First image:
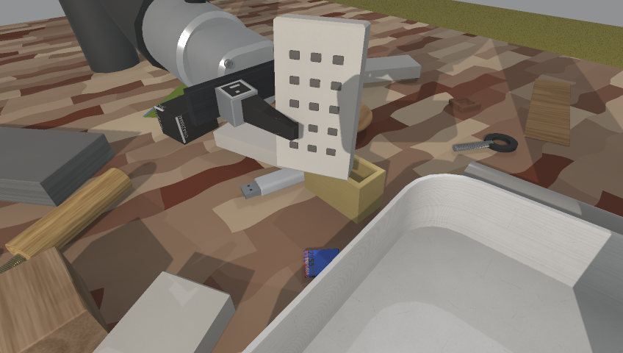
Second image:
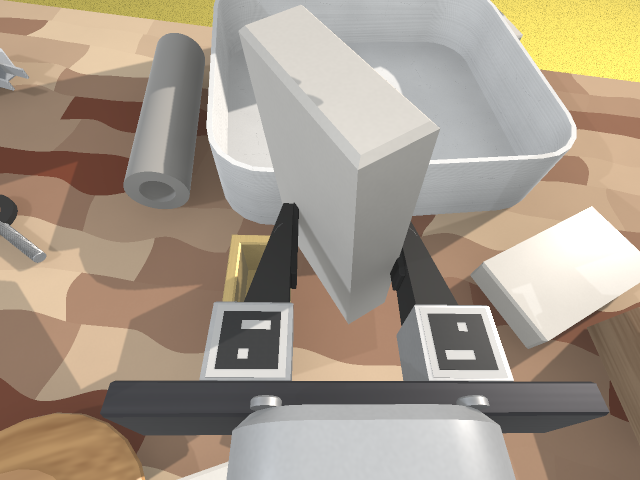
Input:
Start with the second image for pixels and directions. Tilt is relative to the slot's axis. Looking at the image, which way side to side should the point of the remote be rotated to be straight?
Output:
Left
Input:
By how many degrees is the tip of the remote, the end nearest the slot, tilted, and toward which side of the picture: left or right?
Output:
7° to the right
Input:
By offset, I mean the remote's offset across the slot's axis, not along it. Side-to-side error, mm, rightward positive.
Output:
29.9 mm
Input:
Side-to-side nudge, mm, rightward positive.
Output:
-29.9 mm
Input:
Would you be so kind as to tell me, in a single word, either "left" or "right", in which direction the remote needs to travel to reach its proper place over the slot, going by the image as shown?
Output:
left
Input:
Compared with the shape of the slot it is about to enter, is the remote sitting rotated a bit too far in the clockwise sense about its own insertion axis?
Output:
No
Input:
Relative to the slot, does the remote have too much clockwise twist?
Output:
No.
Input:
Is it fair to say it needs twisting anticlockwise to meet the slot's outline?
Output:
No
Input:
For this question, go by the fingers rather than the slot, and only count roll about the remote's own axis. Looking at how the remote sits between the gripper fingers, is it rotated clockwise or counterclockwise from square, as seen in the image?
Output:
Counterclockwise
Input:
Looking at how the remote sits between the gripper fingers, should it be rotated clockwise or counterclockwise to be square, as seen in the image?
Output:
Clockwise
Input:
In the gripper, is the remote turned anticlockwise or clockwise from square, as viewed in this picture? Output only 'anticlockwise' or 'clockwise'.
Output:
anticlockwise
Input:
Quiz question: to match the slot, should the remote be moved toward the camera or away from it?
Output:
Toward it
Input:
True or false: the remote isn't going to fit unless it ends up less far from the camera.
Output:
True
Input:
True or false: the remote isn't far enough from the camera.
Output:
False
